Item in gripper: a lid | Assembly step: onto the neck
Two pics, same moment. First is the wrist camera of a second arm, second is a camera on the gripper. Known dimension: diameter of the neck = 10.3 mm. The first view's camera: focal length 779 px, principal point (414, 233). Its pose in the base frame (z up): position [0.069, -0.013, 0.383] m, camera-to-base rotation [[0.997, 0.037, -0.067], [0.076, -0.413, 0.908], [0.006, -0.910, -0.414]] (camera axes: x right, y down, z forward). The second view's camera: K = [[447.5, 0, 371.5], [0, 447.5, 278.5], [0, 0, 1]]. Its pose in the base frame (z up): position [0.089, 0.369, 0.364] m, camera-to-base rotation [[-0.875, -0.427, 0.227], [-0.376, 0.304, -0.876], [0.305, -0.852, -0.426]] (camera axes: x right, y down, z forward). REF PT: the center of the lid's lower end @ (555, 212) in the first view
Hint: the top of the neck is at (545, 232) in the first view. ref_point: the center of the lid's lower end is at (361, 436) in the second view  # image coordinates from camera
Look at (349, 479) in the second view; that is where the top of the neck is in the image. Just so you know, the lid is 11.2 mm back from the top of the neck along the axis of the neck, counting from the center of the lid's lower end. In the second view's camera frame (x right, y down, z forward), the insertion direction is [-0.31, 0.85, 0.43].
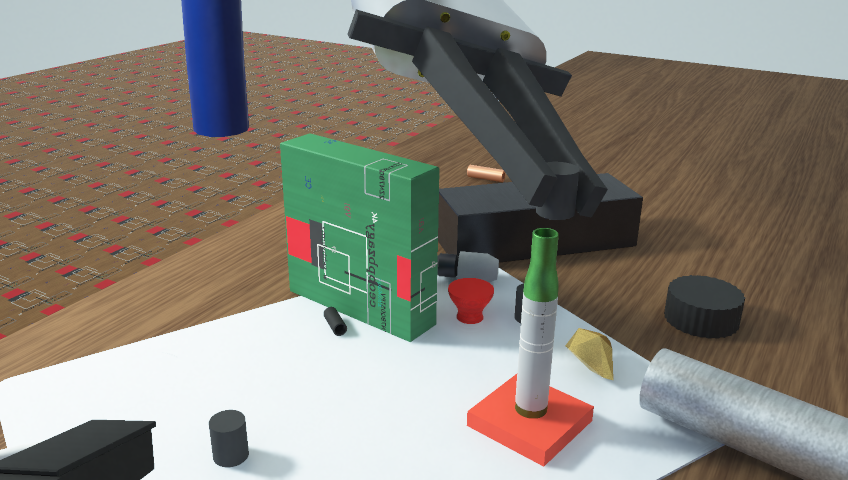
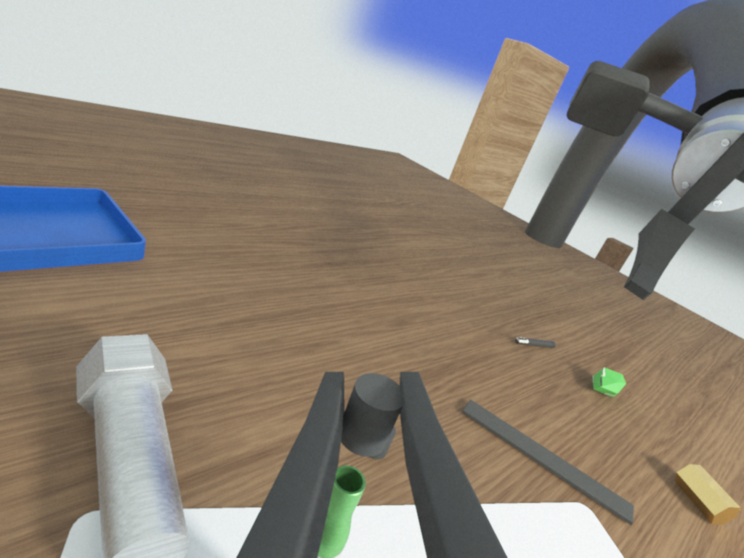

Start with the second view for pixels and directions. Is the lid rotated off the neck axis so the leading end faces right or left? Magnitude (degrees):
0 degrees
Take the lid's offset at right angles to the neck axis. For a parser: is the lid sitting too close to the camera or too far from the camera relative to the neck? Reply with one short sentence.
It is too far from the camera.
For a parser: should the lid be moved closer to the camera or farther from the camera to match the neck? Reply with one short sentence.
It should be moved closer to the camera.
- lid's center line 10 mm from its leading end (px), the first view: (557, 188)
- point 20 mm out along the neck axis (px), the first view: (549, 186)
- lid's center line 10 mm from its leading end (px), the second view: (371, 412)
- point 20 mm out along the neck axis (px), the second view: (369, 431)
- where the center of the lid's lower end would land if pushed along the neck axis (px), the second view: (350, 462)
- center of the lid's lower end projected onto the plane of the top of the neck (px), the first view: (552, 239)
